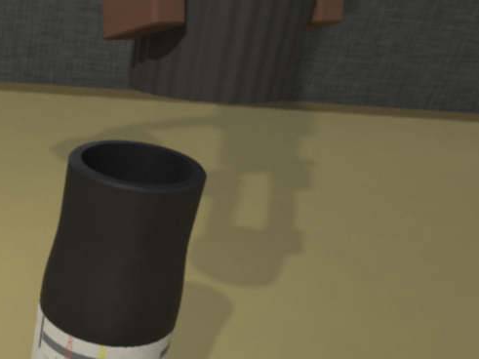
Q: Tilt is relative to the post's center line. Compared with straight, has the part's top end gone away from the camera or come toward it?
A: Away

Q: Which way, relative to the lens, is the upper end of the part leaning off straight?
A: Away from the lens

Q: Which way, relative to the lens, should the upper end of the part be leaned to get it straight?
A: Toward the lens

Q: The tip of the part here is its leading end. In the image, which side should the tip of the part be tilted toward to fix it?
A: Left

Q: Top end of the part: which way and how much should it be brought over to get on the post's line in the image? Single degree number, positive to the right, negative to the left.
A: 4°

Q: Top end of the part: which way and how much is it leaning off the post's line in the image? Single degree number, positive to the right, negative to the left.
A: -4°

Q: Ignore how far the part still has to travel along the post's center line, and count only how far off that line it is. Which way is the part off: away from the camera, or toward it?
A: away

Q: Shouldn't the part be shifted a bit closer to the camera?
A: Yes

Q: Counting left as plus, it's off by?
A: -12.7 mm
